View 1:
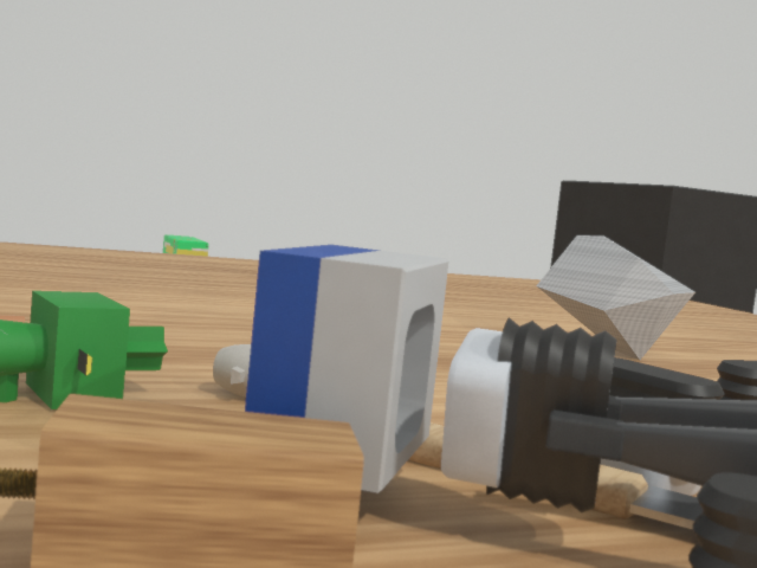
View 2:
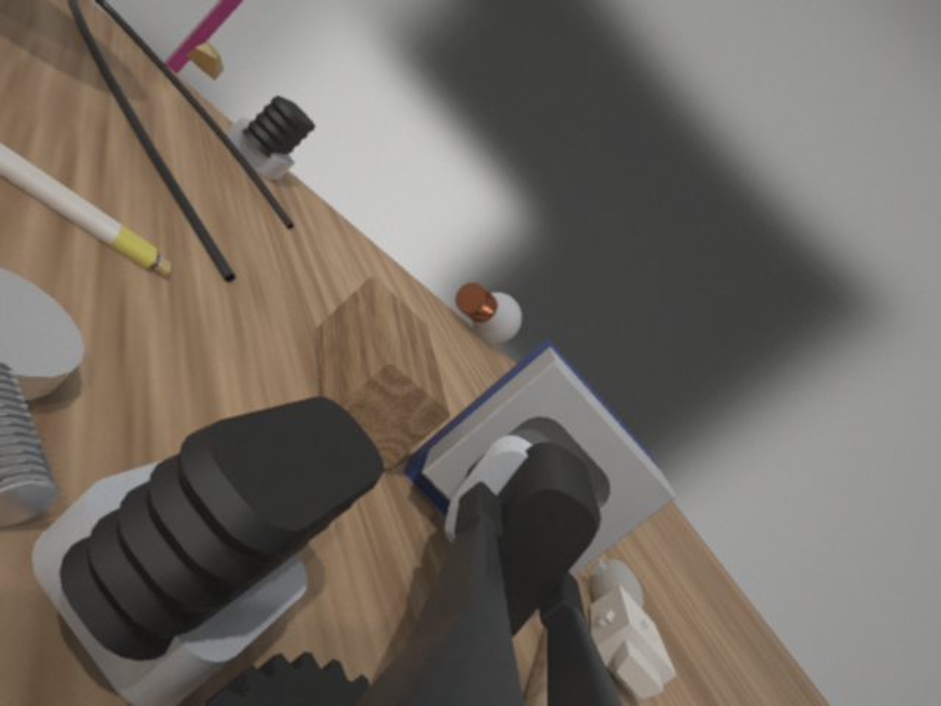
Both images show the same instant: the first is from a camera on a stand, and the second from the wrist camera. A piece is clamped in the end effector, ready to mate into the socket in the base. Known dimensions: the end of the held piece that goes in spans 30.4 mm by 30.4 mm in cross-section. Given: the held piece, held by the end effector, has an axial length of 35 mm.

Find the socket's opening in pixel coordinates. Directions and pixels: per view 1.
x=415, y=375

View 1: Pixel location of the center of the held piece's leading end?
x=457, y=400

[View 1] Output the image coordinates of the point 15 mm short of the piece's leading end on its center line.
x=519, y=410

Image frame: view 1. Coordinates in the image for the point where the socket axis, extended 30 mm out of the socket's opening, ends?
x=537, y=394

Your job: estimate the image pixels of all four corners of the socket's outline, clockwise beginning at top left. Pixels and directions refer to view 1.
x=408, y=314, x=437, y=301, x=422, y=428, x=391, y=461

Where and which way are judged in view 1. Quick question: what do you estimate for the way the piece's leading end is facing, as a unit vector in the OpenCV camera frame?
[-0.96, -0.13, 0.26]

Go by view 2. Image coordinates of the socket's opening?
x=537, y=486

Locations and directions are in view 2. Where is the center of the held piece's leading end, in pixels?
x=518, y=500

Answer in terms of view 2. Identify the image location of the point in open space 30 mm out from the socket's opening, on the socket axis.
x=543, y=537

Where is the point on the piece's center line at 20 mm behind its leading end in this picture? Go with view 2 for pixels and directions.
x=519, y=535

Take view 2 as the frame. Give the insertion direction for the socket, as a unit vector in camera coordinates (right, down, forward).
[0.05, -0.21, 0.98]

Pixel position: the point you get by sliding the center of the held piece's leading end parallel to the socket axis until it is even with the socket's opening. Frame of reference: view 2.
x=518, y=482

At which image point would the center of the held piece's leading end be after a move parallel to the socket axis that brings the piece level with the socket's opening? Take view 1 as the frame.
x=410, y=392

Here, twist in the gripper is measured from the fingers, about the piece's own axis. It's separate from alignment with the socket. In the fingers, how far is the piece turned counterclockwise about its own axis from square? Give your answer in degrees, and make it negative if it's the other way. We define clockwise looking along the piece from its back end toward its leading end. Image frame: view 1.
13

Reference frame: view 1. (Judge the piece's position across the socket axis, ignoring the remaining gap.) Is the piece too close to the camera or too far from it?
Too close

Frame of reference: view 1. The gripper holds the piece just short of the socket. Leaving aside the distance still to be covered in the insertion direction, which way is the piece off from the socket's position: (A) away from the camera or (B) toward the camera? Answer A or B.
B

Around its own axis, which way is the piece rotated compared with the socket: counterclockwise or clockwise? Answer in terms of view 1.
Counterclockwise

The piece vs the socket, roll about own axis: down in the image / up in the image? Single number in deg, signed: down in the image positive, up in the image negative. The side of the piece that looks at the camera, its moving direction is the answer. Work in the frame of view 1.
13

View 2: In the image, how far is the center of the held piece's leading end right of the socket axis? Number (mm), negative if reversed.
-5

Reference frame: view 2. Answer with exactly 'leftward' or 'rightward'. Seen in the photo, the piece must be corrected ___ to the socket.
rightward
